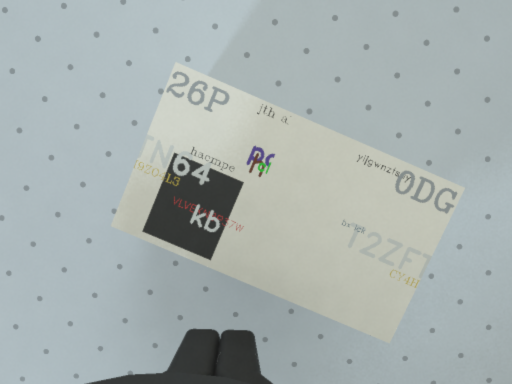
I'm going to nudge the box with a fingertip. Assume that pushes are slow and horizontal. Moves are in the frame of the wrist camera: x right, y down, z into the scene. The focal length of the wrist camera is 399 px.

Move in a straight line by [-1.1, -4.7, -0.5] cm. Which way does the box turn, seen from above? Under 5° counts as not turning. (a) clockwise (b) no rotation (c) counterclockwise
a
